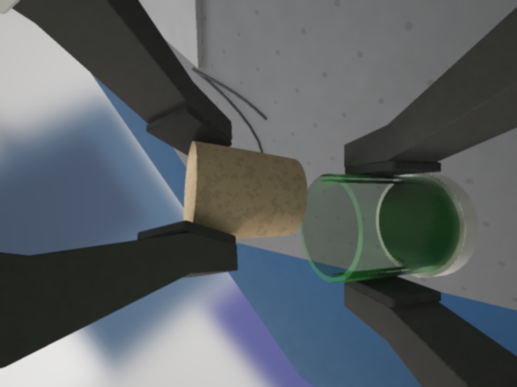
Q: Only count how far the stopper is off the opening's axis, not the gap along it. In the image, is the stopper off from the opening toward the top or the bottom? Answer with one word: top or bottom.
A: top

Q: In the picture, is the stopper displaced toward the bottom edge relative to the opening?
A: No

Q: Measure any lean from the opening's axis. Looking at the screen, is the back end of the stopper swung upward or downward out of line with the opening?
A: upward

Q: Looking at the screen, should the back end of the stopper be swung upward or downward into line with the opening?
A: downward

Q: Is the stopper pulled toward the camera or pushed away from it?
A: pushed

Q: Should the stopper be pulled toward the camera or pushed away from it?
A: pulled

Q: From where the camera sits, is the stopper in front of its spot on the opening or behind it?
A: behind
